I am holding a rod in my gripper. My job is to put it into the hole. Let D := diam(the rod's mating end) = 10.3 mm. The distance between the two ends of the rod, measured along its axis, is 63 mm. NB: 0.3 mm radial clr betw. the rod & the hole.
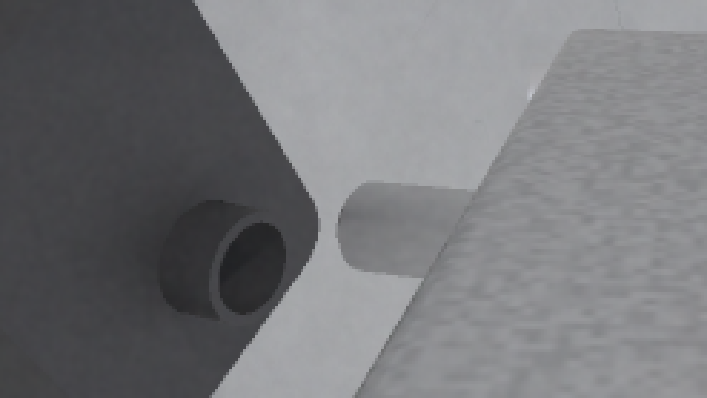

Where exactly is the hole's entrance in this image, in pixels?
(253, 268)
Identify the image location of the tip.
(358, 225)
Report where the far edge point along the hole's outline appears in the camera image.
(283, 273)
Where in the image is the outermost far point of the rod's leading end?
(378, 230)
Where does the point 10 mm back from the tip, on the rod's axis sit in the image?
(431, 232)
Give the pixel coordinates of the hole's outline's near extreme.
(221, 262)
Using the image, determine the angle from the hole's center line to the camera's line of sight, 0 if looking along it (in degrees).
51.2
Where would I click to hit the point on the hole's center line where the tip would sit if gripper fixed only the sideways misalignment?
(340, 288)
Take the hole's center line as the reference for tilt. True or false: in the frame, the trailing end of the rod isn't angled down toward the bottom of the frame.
True
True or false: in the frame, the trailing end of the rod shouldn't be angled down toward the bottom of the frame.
False
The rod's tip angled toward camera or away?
away
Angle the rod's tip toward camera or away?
toward
